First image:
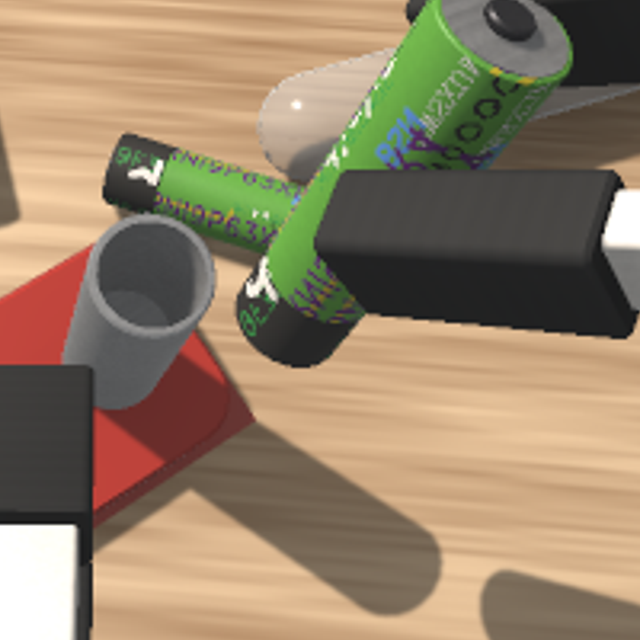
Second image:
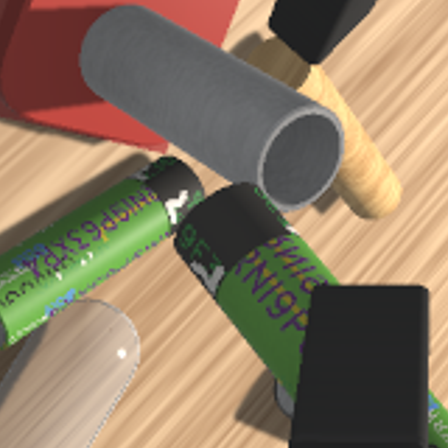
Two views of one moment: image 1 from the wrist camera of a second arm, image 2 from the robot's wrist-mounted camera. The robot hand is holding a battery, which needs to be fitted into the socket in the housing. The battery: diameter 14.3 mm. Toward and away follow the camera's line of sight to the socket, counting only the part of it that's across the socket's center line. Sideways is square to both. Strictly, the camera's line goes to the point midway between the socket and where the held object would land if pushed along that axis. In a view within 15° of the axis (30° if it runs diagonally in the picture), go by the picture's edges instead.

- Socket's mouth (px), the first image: (152, 274)
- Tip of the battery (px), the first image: (286, 321)
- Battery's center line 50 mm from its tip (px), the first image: (506, 24)
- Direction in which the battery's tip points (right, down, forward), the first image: [-0.28, 0.52, 0.81]
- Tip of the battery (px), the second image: (217, 218)
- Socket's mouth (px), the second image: (302, 160)
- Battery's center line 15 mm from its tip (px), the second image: (280, 296)
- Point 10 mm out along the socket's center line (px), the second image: (346, 187)
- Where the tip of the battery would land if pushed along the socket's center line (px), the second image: (200, 206)
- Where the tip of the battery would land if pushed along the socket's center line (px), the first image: (278, 329)
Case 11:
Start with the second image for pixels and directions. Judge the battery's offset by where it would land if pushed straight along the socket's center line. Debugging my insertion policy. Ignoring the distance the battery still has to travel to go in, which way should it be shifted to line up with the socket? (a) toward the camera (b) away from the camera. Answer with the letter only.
b
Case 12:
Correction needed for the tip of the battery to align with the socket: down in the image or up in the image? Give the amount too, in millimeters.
Up, 13.5 mm
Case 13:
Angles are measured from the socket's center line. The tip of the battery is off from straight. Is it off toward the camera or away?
toward
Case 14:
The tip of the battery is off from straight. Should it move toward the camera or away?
away
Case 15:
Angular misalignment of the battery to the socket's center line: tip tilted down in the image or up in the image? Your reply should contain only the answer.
Up
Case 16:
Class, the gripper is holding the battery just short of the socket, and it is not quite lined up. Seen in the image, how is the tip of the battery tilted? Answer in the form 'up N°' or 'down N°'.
up 15°
